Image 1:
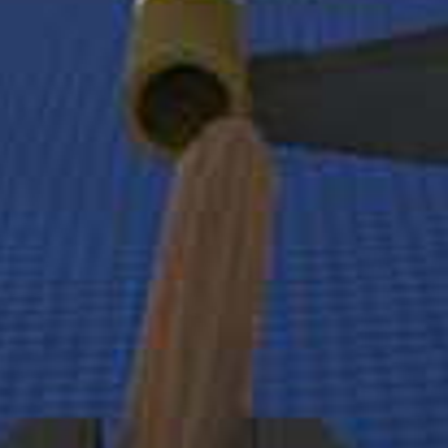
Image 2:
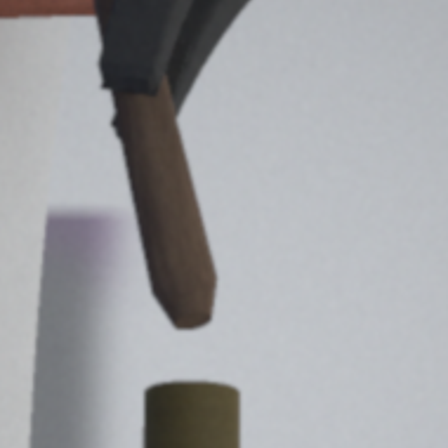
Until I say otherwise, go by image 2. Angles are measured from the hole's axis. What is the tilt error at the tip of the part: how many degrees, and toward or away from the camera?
7° toward the camera

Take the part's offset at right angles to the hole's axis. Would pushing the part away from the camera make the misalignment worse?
No

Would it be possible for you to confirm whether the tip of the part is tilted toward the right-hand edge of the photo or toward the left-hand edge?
It is tilted toward the right-hand edge.

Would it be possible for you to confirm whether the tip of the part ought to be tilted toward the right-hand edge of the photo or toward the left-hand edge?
It ought to be tilted toward the left-hand edge.

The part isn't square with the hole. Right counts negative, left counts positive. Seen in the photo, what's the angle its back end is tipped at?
13°
